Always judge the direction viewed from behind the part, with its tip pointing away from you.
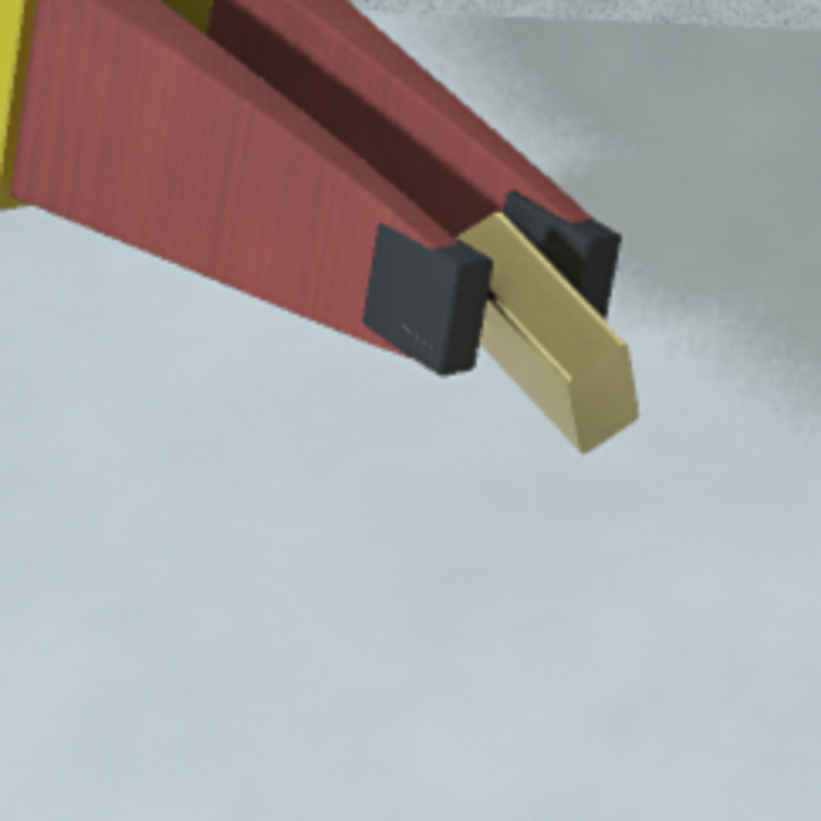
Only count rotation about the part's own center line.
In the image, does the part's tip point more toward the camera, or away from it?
toward
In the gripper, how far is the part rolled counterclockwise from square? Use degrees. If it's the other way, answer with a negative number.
-30
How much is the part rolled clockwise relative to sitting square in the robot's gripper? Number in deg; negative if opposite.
30
